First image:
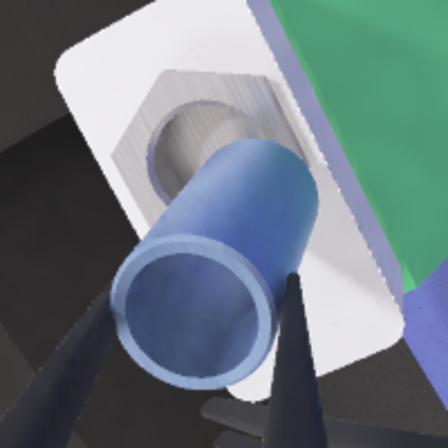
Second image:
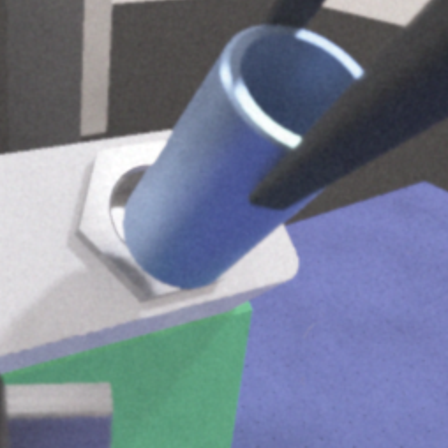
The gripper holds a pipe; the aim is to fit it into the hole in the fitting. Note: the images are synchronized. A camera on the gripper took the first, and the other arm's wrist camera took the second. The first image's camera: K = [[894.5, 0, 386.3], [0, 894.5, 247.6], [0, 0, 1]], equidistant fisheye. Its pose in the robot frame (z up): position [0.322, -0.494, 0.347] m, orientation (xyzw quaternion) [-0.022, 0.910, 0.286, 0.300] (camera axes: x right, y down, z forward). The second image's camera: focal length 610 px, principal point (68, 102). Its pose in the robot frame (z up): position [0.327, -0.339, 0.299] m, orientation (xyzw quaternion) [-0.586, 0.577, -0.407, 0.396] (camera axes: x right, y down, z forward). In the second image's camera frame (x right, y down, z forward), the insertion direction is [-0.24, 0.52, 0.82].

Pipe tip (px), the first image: (256, 199)
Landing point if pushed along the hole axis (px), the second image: (146, 260)
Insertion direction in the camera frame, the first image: [-0.01, -0.33, 0.94]
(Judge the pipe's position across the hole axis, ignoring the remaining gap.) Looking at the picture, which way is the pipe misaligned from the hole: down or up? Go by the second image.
Down
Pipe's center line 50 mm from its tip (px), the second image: (249, 149)
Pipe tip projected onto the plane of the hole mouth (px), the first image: (267, 174)
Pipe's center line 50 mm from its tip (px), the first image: (217, 268)
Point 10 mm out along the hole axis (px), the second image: (171, 201)
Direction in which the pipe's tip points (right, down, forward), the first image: [0.04, -0.37, 0.93]
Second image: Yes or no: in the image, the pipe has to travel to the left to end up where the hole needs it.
No
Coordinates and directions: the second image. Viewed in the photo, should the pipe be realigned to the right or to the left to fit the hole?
Right
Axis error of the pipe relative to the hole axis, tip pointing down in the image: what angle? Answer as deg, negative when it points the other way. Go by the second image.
3
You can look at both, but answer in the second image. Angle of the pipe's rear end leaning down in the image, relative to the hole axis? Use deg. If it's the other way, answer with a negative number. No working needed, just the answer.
-3
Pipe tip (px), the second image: (177, 231)
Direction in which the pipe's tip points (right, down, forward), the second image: [-0.21, 0.57, 0.79]
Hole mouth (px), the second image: (160, 212)
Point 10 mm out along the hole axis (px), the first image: (201, 170)
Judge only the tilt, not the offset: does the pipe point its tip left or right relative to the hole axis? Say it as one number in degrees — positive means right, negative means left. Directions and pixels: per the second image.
2
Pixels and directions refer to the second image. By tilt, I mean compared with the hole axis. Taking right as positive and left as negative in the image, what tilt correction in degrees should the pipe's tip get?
-2°
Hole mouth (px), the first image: (207, 162)
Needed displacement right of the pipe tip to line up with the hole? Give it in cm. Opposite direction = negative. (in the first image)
-1.9
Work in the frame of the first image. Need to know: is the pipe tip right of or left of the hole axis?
Right
